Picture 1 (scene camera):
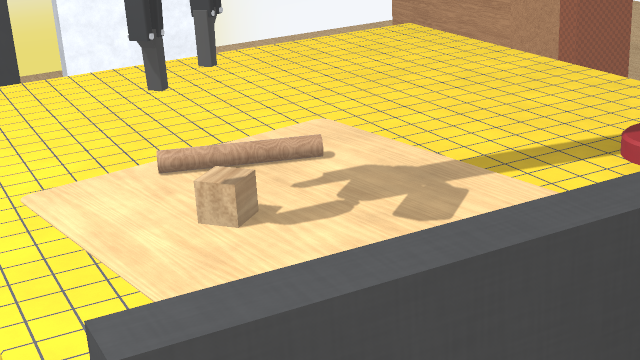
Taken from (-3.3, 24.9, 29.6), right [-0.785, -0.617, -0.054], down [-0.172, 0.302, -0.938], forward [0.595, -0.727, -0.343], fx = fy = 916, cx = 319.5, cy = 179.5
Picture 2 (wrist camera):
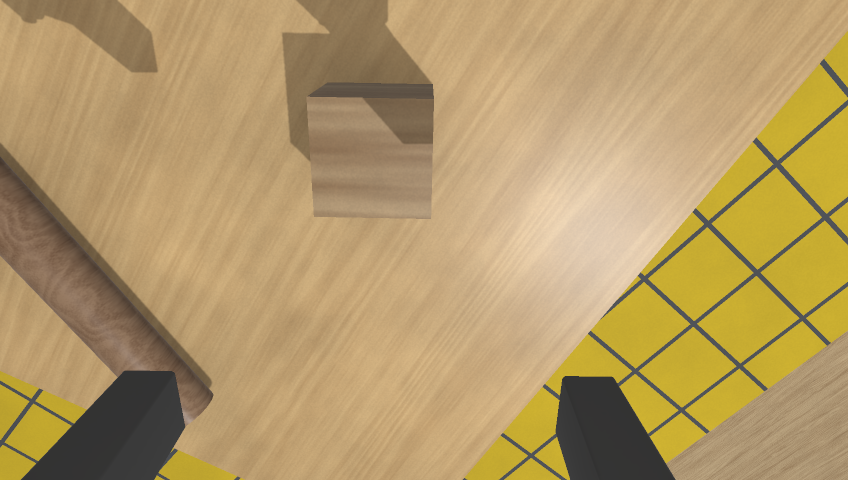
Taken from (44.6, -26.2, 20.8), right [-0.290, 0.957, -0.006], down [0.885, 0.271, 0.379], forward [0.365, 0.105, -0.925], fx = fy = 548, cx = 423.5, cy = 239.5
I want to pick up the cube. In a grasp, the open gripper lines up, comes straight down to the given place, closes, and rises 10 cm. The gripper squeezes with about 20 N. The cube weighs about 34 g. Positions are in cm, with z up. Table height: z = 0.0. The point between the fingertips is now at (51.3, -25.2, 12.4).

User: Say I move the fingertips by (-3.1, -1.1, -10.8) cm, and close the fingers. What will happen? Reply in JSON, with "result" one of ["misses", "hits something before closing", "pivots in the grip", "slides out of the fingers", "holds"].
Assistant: {"result": "holds"}
